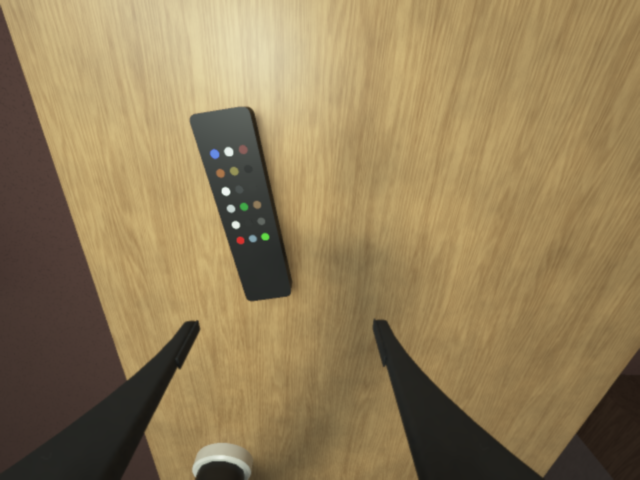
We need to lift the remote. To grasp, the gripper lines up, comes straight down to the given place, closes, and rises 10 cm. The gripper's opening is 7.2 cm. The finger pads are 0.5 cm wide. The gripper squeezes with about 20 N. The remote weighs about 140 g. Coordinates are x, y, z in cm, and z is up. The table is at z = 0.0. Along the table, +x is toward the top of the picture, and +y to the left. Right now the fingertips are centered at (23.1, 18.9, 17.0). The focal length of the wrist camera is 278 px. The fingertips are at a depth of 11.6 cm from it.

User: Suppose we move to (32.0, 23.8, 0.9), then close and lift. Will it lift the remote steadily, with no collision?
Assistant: No.

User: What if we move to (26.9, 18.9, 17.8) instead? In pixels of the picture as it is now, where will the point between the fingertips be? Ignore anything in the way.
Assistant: (279, 252)

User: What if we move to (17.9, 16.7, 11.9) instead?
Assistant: (330, 330)
